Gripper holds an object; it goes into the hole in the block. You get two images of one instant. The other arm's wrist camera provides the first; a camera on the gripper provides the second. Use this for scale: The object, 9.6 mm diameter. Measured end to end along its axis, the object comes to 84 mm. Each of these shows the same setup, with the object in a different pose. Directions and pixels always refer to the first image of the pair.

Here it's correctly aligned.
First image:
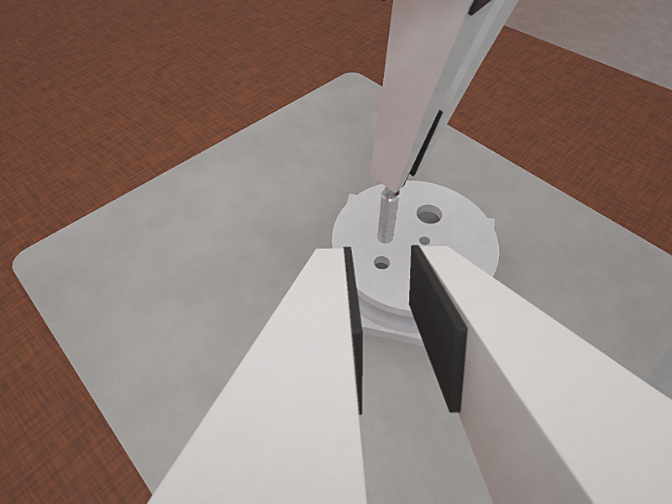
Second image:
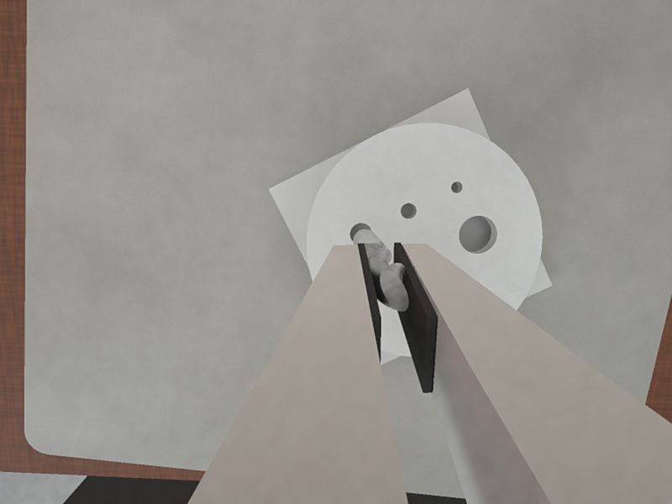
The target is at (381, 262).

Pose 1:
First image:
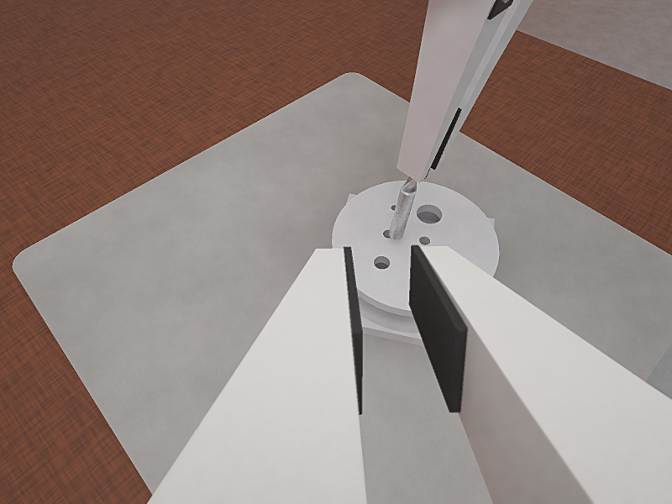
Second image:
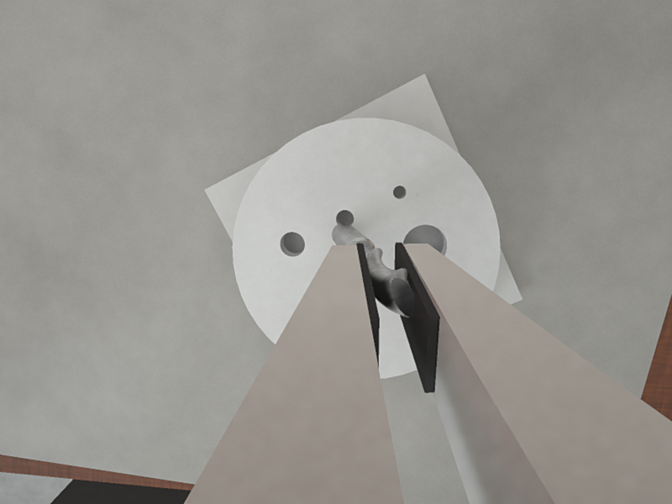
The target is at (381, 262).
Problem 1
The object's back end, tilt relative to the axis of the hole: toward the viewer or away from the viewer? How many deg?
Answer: 10 degrees away
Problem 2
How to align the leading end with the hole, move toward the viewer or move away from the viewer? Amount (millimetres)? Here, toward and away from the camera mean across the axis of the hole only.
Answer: 21 mm toward
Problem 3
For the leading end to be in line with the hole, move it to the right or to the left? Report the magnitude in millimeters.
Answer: 6 mm left
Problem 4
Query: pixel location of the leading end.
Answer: (395, 235)
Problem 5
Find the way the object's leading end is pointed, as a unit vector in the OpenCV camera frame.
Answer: [-0.11, 0.70, 0.70]

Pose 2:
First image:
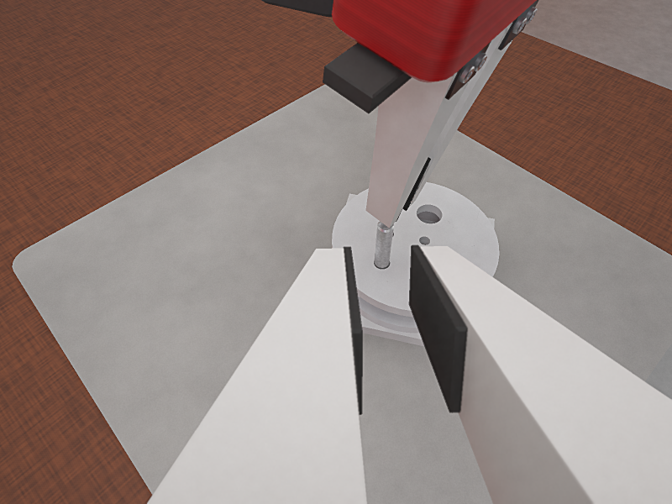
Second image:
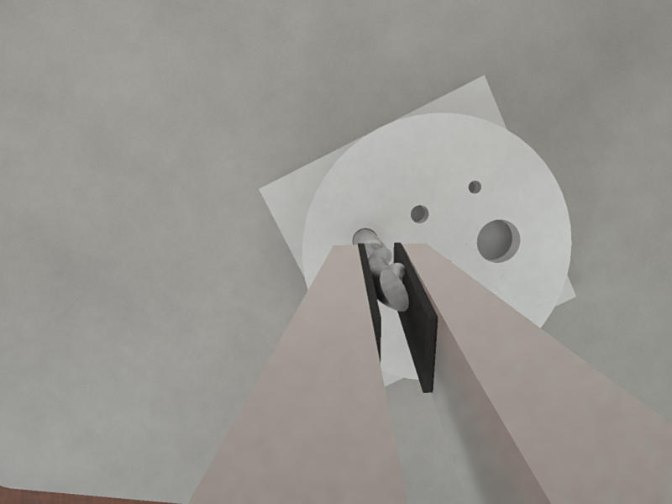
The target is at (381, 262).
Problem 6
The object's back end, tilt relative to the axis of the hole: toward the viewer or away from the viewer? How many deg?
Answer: 1 degree toward
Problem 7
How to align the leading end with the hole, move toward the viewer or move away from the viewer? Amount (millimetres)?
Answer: 0 mm
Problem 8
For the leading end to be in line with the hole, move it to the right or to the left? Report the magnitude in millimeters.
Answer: 0 mm
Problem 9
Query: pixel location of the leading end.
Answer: (381, 262)
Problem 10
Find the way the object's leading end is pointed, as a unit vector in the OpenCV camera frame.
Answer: [0.02, 0.58, 0.81]

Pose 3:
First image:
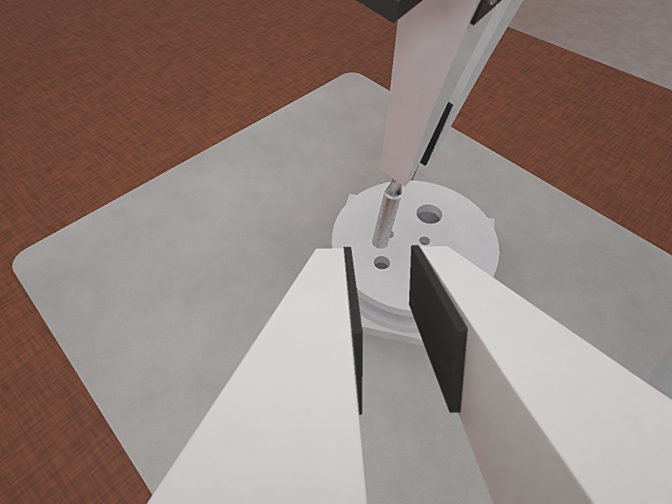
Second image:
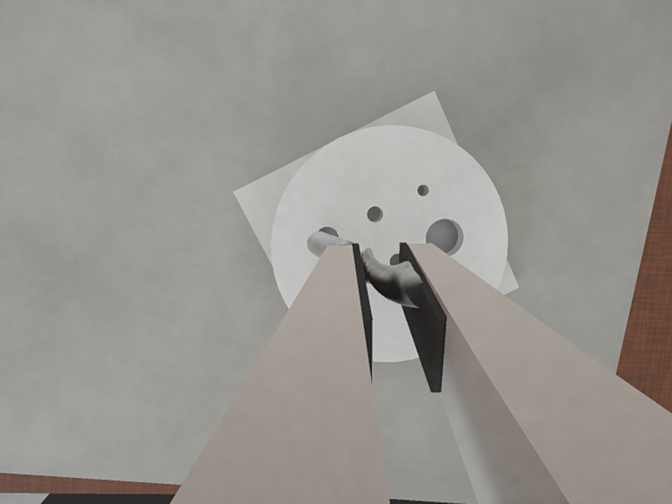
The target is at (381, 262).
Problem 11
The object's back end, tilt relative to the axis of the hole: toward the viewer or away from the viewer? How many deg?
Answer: 11 degrees away
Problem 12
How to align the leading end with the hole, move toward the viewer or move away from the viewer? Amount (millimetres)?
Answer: 3 mm away
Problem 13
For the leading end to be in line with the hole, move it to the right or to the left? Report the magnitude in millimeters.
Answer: 3 mm right
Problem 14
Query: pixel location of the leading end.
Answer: (379, 244)
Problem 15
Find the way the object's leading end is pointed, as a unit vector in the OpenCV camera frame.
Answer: [-0.13, 0.72, 0.68]
